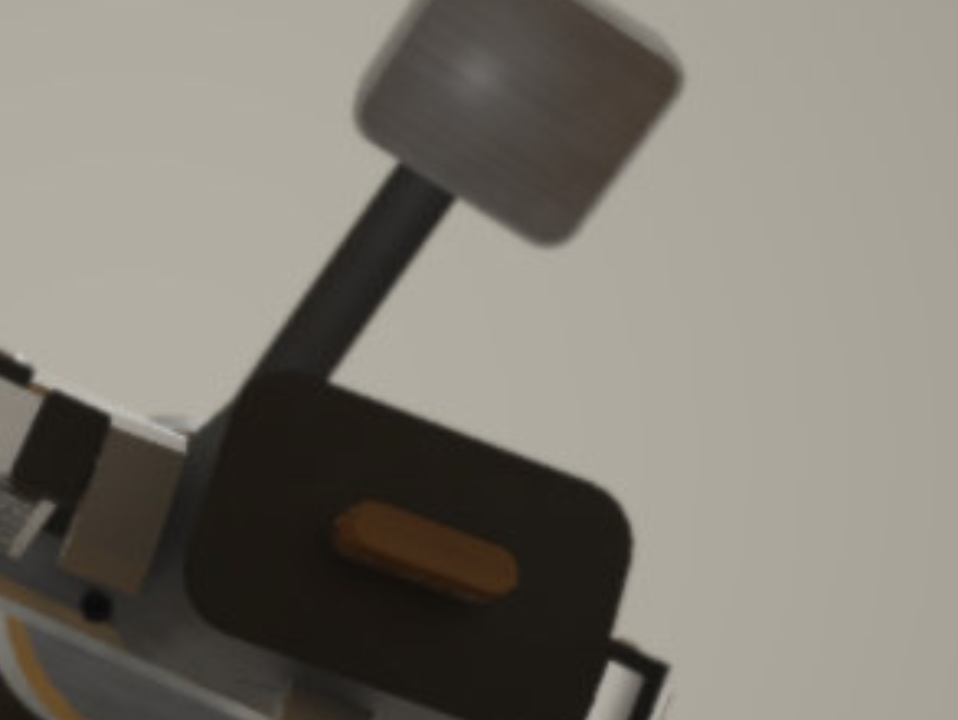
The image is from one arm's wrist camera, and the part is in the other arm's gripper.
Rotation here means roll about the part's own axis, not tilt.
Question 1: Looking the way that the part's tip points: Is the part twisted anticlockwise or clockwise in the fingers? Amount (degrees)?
5 degrees clockwise

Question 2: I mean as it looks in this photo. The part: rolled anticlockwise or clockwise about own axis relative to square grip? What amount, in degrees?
5 degrees anticlockwise
